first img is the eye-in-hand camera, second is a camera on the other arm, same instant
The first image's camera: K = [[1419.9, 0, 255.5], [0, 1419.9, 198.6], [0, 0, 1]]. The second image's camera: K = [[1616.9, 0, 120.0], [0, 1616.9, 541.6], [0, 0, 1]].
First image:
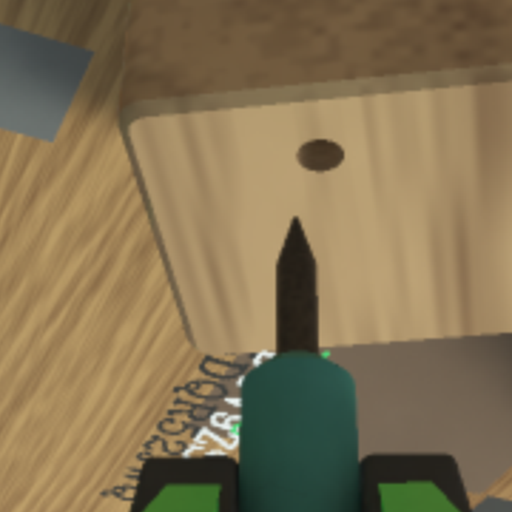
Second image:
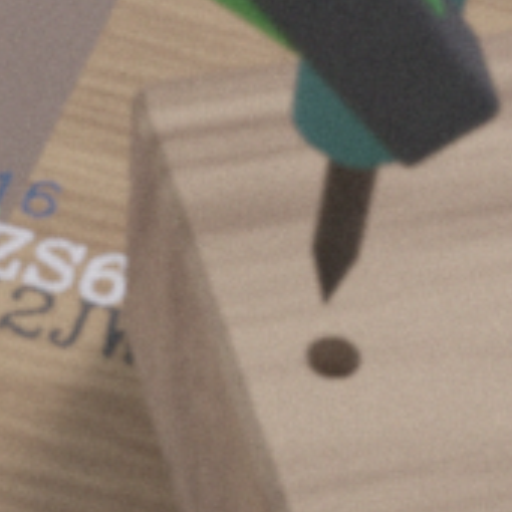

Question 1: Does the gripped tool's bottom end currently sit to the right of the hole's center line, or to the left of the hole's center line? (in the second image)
left
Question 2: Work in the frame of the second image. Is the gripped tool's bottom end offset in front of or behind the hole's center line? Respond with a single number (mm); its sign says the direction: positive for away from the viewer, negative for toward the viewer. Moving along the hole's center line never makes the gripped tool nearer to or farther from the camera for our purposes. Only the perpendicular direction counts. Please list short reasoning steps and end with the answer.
The second image: tip at (325, 301), hole at (333, 357)
The first image: tip at (295, 218), hole at (320, 155)
Let g be the gap along the axis, d the offset away from the second image's camera, and s the offset to the right in the second image
s ≈ -1.9 mm
In the second image it looks 4.9 mm out along the axis: 0.65 g + 0.76 d + 0.01 s = 4.9
In the first image it looks -3.0 mm across the axis (right is positive): 0.93 d - 0.36 s = -3.0
Solving: g = 12.2 mm, d = -4.0 mm
Answer: -4.0
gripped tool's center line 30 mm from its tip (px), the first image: (298, 450)
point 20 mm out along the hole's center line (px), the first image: (324, 289)
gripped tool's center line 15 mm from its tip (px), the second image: (348, 184)
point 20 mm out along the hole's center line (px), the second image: (364, 216)
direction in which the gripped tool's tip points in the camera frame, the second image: [-0.03, 0.54, 0.84]
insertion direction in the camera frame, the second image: [-0.03, 0.54, 0.84]
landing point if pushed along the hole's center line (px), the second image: (308, 383)
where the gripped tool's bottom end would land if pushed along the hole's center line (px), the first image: (294, 138)
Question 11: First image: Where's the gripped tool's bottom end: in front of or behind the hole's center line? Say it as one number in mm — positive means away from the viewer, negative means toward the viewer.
-3.2
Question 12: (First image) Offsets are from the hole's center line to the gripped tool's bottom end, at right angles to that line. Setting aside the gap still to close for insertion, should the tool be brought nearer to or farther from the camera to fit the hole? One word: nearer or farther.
farther
